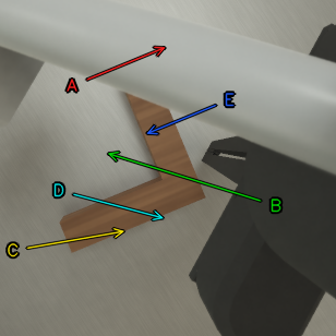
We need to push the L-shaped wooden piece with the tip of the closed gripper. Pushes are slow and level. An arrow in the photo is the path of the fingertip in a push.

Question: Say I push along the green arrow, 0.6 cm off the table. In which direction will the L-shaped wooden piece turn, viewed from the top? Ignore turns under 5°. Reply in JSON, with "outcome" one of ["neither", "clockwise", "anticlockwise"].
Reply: {"outcome": "clockwise"}
